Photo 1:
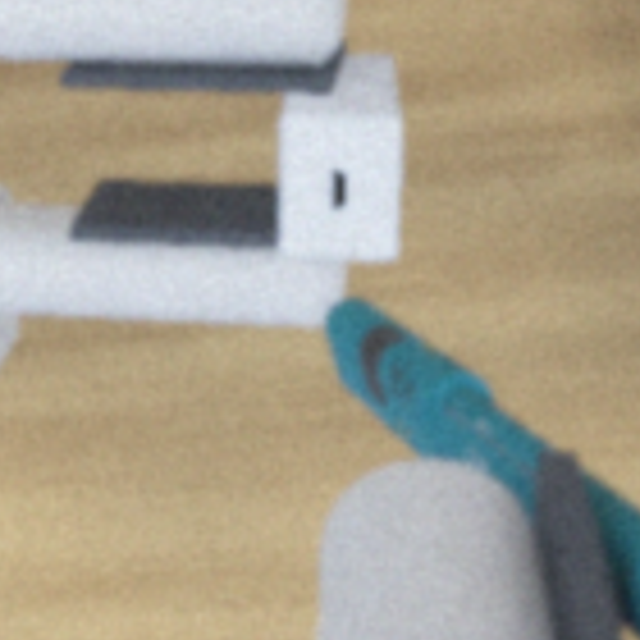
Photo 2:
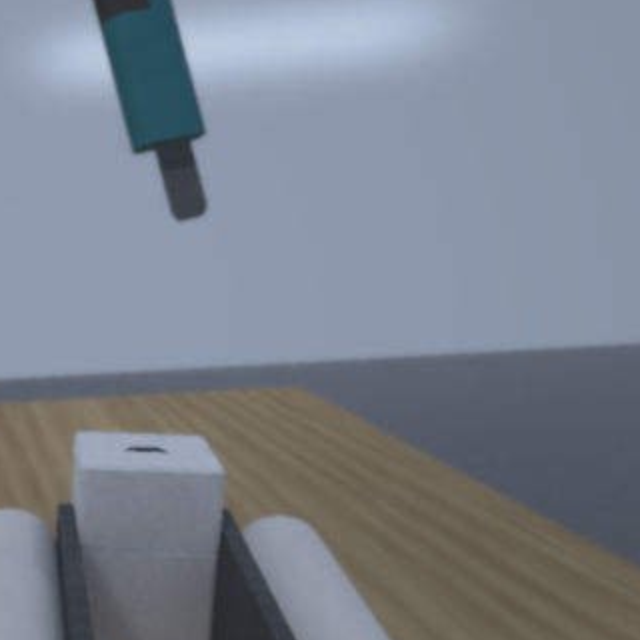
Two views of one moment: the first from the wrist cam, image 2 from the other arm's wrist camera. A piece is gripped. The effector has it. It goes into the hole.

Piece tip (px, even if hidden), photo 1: (337, 328)
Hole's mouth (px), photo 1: (339, 189)
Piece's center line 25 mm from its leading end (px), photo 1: (399, 378)
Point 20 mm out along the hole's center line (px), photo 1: (340, 264)
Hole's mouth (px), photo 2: (145, 449)
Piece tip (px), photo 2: (189, 219)
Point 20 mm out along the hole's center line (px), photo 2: (155, 285)
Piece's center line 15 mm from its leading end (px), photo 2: (155, 91)
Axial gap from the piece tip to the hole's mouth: 27.7 mm
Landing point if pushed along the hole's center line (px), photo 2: (173, 451)
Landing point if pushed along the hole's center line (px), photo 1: (336, 217)

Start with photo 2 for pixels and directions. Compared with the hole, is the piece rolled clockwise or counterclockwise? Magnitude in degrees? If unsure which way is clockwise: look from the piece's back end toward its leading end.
17° counterclockwise

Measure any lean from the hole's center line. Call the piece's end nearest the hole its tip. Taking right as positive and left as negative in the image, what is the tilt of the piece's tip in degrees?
18°

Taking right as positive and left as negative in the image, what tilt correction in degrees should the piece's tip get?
-18°

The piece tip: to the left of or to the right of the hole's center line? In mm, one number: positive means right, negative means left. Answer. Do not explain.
3.2

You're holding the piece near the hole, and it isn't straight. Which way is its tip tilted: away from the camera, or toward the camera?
toward

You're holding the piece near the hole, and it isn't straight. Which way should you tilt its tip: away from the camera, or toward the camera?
away
